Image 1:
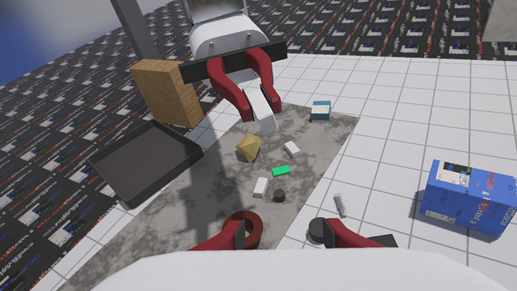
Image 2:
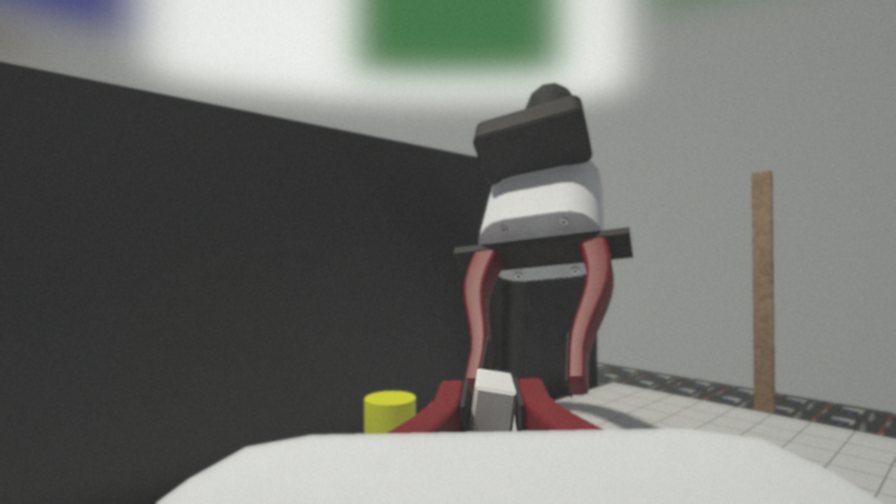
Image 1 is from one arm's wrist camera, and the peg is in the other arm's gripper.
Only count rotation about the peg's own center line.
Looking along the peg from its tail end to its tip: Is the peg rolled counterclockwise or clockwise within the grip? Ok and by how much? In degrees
Clockwise, 10 degrees

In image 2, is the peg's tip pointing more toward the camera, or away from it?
Away

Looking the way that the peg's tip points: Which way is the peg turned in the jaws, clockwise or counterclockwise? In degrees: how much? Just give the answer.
Clockwise, 10 degrees
